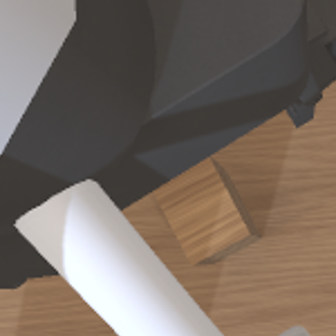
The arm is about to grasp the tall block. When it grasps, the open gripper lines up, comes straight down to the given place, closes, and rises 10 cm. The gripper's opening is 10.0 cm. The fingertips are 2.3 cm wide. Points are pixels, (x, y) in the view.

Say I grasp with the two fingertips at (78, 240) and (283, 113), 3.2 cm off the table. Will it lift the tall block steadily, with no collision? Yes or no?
Yes
